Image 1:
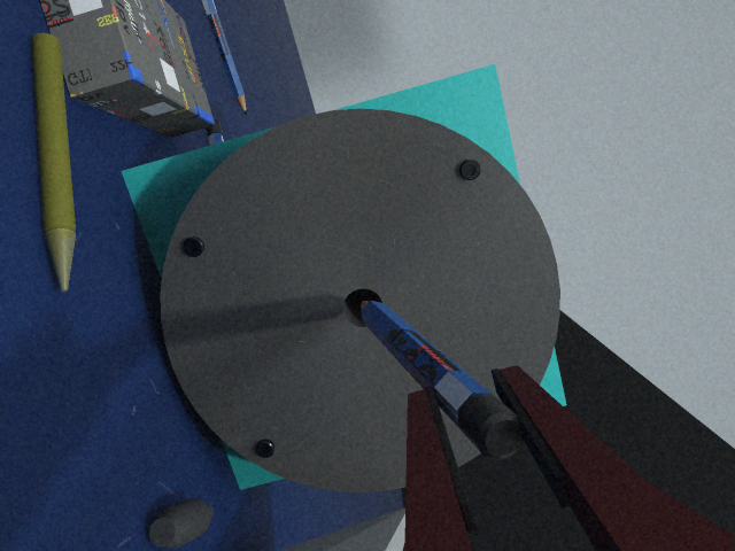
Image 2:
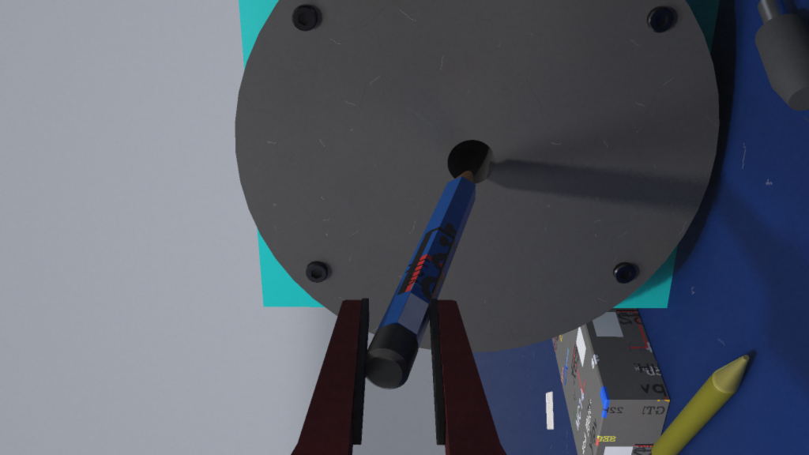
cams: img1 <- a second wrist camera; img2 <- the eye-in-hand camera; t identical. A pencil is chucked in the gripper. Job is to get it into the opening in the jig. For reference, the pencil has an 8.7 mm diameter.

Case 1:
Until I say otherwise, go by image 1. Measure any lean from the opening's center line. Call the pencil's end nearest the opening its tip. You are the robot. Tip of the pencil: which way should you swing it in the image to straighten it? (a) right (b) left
a
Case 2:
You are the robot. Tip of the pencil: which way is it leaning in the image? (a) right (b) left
b
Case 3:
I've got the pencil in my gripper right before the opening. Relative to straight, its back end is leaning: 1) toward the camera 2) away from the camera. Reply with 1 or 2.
1
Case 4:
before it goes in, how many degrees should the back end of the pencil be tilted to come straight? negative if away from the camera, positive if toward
-2°
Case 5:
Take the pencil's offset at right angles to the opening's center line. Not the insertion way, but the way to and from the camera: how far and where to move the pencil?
2.2 mm farther from the camera
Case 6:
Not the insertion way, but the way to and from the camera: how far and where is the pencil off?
2.2 mm too close to the camera
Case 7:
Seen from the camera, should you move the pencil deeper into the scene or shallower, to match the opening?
Deeper
